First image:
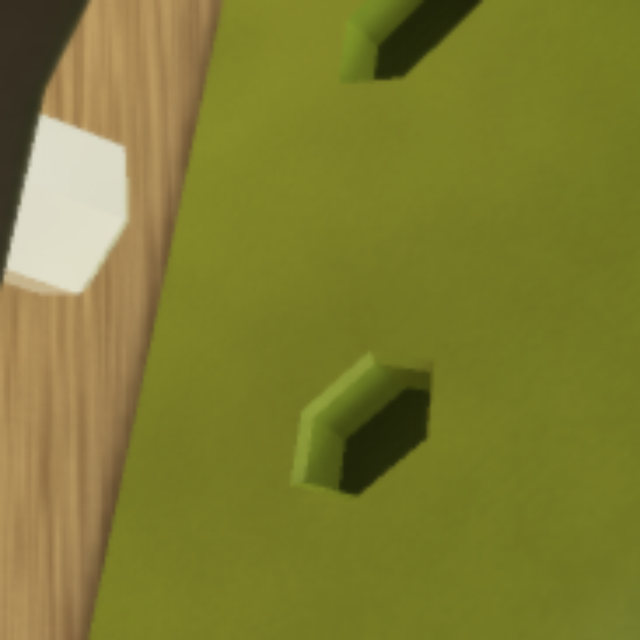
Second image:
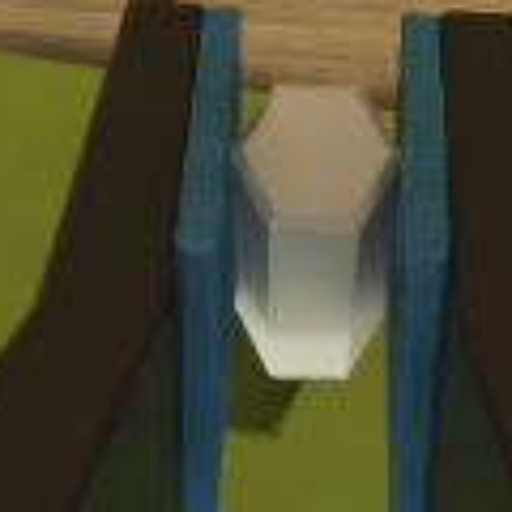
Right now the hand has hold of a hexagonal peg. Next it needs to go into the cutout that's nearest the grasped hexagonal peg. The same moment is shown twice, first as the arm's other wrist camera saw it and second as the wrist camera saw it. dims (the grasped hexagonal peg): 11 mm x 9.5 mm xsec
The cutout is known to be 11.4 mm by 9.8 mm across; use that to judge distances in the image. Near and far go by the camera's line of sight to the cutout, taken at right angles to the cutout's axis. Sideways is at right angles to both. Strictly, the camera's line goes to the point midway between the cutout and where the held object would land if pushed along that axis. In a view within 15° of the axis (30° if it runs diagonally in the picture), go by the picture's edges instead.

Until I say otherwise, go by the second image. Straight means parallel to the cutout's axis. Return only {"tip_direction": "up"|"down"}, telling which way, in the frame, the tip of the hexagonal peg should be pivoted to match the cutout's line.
{"tip_direction": "up"}
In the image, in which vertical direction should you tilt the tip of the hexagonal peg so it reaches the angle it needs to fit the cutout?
Up
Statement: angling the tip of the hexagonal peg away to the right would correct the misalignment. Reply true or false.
false
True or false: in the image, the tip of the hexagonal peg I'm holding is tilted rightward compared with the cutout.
True
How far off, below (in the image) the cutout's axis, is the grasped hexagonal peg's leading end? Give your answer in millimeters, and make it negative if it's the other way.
0.0
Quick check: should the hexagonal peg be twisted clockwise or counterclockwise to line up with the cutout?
clockwise
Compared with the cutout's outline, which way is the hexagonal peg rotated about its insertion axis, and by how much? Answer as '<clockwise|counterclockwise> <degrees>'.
counterclockwise 2
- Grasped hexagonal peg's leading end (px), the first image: (88, 225)
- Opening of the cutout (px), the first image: (360, 424)
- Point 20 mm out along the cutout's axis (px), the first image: (154, 272)
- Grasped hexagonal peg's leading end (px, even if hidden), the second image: (310, 314)
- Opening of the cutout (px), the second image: (249, 366)
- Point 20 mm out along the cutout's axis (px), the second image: (295, 328)
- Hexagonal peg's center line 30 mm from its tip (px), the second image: (316, 155)
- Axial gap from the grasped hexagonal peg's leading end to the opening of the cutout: 25.8 mm
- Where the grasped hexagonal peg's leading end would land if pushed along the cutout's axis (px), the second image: (248, 365)
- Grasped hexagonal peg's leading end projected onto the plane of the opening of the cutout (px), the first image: (360, 425)
